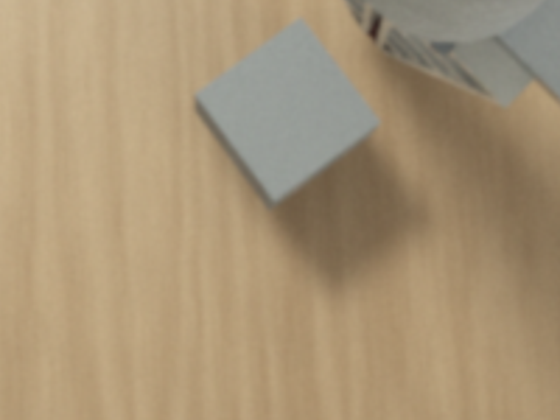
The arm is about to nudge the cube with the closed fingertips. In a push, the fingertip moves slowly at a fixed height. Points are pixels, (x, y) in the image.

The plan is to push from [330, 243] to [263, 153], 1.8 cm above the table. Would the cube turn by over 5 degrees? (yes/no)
yes
